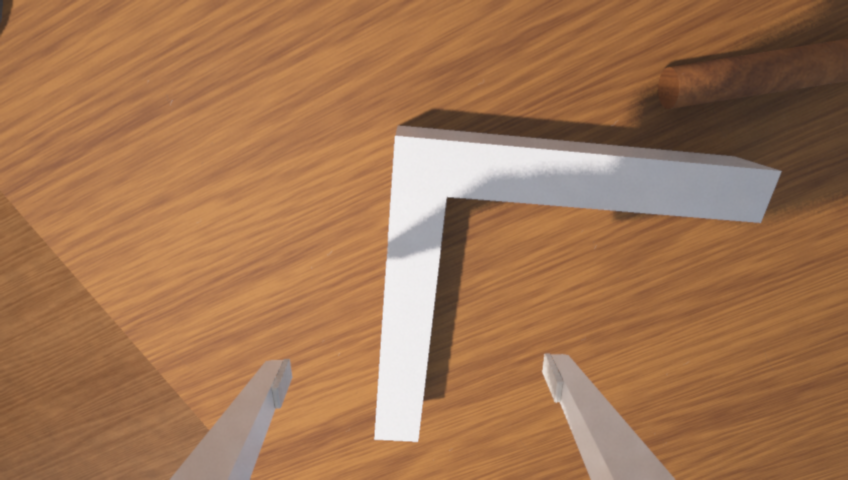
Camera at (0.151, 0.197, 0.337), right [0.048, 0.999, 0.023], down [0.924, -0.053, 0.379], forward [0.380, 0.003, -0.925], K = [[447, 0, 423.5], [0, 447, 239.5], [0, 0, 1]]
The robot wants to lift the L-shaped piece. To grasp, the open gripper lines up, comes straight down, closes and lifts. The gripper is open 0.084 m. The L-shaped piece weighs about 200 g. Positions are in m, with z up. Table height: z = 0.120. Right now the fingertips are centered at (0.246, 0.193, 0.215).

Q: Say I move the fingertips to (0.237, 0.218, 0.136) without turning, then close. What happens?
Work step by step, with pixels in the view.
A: Open fingertips: (380, 245) and (552, 242)
Their height above the table: 0.016 m
Way in: clear.
The fingers overlap it by 0.014 m from their tips.
Width at the pads: 0.024 m
Once gripped, the pads press on it about 5° from head-on.
Weight: about 200 g
Center of mass: (492, 242), 0.038 m horizontally from the middle of where it's gripped
The pads can hold that.
Answer: It's held firmly, and lifts cleanly.

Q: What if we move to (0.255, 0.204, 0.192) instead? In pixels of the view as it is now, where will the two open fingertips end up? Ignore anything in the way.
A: (339, 346) and (555, 342)

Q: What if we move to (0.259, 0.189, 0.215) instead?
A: (285, 399) and (529, 393)

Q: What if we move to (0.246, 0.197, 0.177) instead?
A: (324, 307) and (528, 304)
